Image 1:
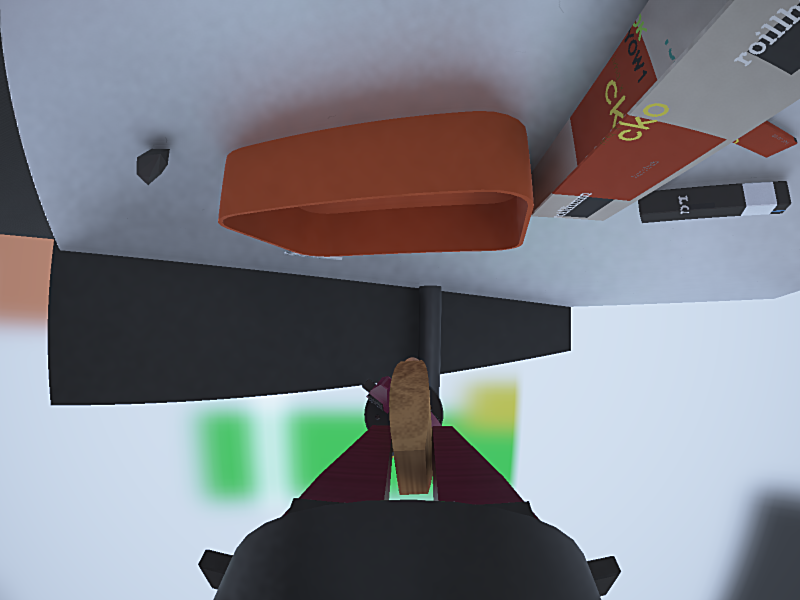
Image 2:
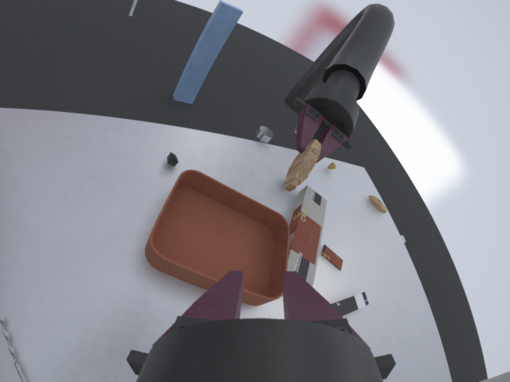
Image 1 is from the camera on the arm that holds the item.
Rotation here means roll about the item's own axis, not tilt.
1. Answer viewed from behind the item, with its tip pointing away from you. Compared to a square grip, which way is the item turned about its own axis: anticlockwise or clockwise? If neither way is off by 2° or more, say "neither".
Anticlockwise

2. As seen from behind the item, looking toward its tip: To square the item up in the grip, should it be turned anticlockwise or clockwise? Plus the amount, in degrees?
5° clockwise

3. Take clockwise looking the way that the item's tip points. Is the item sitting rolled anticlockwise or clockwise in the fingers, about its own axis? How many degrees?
5° anticlockwise
